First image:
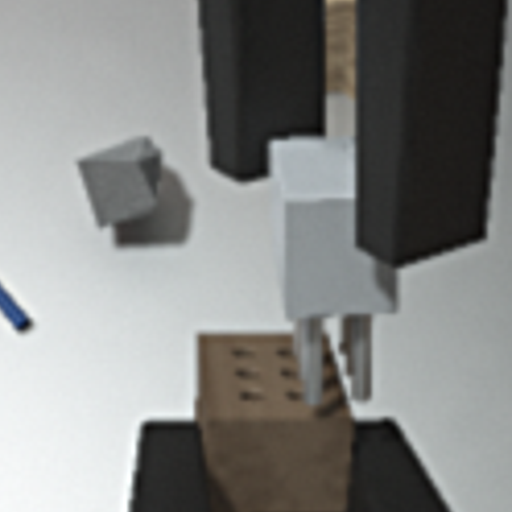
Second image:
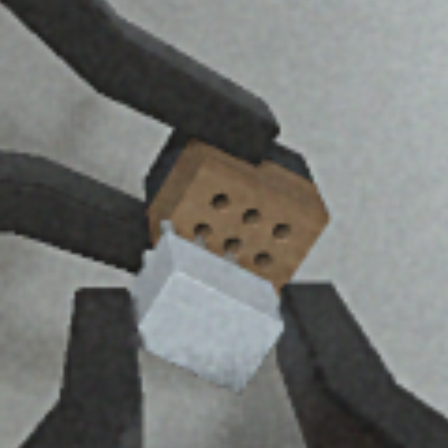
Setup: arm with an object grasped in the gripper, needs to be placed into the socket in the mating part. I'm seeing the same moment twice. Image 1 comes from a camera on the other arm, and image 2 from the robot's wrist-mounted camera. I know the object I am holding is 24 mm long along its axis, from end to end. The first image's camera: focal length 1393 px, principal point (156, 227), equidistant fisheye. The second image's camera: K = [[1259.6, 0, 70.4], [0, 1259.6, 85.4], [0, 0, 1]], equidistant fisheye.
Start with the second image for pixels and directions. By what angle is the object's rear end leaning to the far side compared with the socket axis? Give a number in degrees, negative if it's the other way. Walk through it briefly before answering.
If it were straight, the object would be seen about 28° from end-on
It's seen about 24° from end-on
Its rear end leans 28 - 24 = 4° to the near side, so its tip points to the far side
=> -4
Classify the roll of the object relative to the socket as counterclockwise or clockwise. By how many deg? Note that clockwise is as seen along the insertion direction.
1 degree clockwise
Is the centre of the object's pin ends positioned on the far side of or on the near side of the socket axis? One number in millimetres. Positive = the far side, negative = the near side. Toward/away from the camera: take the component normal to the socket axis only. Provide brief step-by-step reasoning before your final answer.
The second image: tip at (189, 257), socket at (242, 232)
The first image: tip at (331, 375), socket at (271, 372)
Let g be the gap along the axis, d the offset away from the second image's camera, and s the offset to the right in the second image
s ≈ -8.1 mm
In the second image it looks 1.2 mm out along the axis: 0.46 g + 0.89 d + 0.04 s = 1.2
In the first image it looks 0.0 mm out along the axis: 0.88 g + 0.36 d + 0.3 s = 0.0
Solving: g = 2.6 mm, d = 0.4 mm
=> 0.4
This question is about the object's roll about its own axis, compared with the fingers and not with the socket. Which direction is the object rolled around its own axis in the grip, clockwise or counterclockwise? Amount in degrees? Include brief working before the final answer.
Across its tip, its midline runs from (153, 239) to (224, 274)
Square in the fingers, that would run from (148, 258) to (230, 256)
So it's rolled about 30° clockwise
=> 30 degrees clockwise
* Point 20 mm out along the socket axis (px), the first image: (280, 204)
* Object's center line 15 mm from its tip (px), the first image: (332, 247)
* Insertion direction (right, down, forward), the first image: [-0.01, 0.93, 0.37]
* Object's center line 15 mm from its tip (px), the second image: (200, 303)
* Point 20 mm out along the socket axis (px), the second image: (262, 301)
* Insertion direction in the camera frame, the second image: [0.00, -0.33, 0.94]
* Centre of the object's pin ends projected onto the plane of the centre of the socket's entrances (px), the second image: (187, 248)
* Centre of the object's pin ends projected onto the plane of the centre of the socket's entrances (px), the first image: (329, 396)
